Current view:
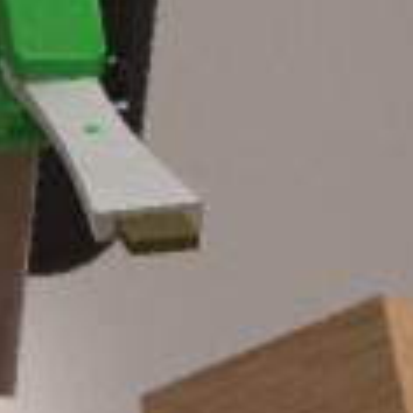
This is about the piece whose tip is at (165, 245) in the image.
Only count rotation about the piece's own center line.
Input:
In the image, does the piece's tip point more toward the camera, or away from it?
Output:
toward
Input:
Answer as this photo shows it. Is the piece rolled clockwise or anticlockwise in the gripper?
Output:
anticlockwise
